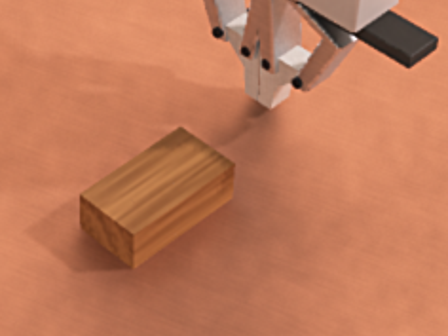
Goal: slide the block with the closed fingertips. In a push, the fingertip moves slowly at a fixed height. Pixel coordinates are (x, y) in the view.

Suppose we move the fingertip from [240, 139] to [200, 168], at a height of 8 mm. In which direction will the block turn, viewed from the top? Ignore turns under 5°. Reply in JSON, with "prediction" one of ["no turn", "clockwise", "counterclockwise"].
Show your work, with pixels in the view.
In the view, it goes mostly left.
The center of mass is at [157, 195].
The push's line passes through the center of mass.
Pushing left, through the center of mass, slides it with almost no turn.
Answer: {"prediction": "no turn"}
